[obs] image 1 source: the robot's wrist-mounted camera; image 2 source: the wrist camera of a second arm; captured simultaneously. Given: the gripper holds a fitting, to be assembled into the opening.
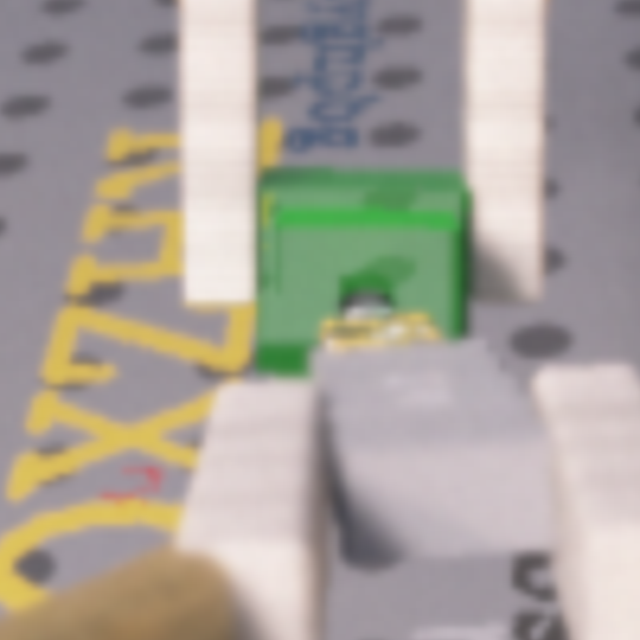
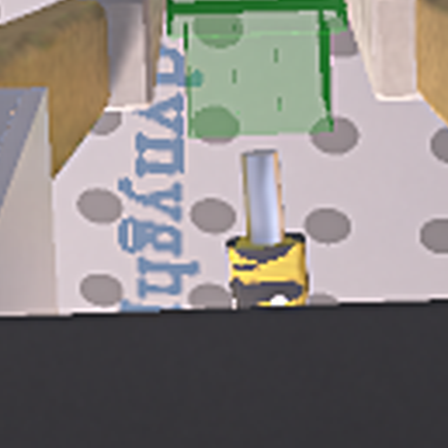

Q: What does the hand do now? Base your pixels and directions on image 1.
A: Tilt the fitting's rear end 2° left, pivoting on its leading end. Turn it 4° clockwise, as seen from its rear end. Then slide it straight in.

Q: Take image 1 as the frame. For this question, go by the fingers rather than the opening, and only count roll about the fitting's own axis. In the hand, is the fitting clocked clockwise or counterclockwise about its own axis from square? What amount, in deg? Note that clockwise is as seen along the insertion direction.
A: Unclear from this view: probably between 15° clockwise and 16° counterclockwise. A closer look or another angle would help.

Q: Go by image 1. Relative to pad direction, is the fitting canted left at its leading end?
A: yes
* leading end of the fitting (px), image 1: (369, 317)
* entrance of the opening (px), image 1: (367, 307)
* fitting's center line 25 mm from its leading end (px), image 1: (398, 383)
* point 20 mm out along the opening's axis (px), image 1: (376, 363)
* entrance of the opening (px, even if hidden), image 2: (257, 114)
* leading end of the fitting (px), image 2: (259, 152)
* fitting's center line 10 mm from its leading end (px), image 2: (267, 252)
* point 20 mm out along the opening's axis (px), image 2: (264, 312)
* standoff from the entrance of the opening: 3.8 mm
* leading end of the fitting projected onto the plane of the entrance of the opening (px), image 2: (257, 114)
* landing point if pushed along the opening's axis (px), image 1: (367, 307)
